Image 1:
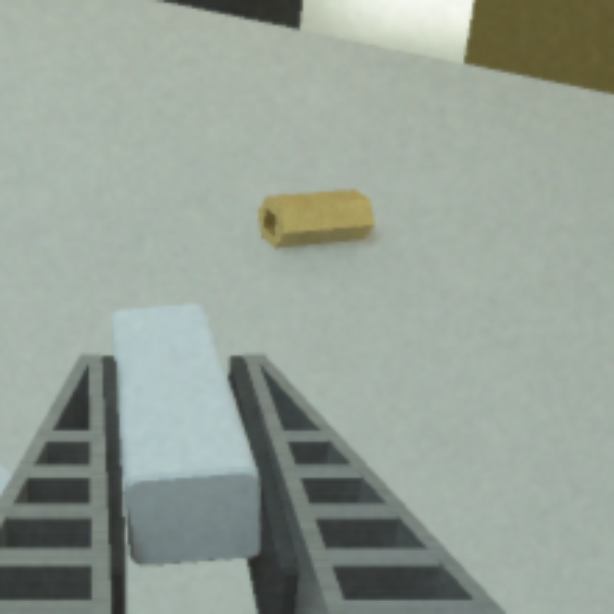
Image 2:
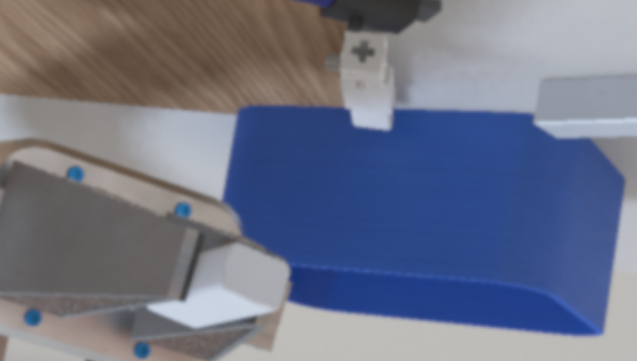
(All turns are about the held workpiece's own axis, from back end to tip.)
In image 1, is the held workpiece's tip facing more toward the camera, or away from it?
Away
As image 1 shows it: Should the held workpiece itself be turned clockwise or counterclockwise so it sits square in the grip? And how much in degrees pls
Clockwise, 5°
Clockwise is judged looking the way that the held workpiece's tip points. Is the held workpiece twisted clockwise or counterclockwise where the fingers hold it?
Counterclockwise
